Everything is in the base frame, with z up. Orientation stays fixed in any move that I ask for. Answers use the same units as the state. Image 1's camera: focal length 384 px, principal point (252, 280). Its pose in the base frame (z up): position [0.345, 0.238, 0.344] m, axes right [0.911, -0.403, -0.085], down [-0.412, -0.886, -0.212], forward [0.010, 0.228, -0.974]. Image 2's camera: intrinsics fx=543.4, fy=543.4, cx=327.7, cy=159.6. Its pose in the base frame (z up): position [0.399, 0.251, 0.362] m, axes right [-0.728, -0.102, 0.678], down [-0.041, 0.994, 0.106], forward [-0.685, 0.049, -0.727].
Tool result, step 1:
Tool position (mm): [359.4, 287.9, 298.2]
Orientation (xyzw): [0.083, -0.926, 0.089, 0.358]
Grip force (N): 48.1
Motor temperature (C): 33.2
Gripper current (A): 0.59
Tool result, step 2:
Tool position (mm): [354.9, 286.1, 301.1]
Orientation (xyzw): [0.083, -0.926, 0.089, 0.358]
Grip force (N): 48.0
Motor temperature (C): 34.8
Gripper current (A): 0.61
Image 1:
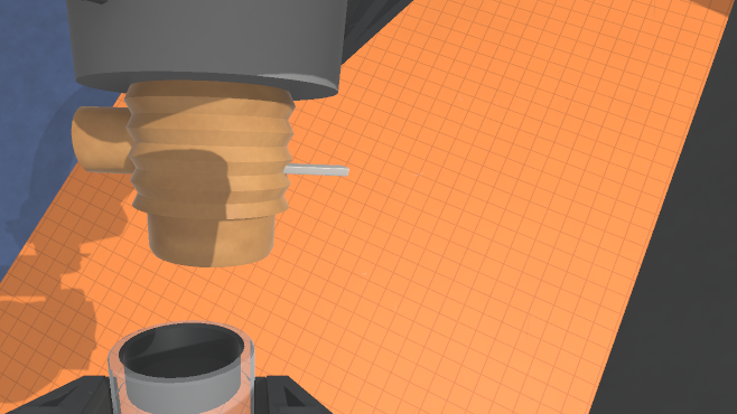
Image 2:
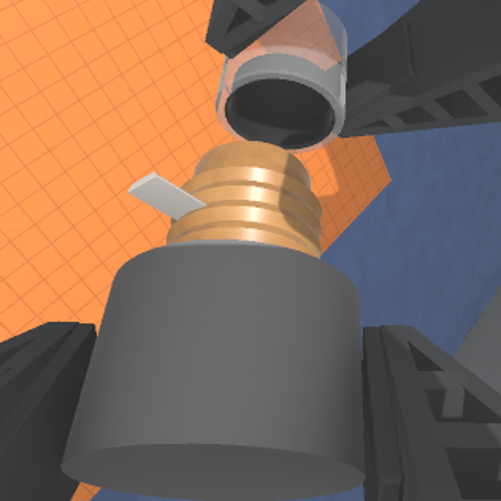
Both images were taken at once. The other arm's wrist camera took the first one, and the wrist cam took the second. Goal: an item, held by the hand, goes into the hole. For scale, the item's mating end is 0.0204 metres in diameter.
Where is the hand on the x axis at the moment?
354.9 mm

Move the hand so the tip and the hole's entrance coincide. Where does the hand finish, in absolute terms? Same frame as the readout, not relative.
[342.0, 274.7, 290.4]

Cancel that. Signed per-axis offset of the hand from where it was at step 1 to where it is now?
[-4.5, -1.8, 2.9]

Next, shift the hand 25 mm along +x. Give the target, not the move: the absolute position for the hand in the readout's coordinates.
[379.9, 286.1, 301.1]
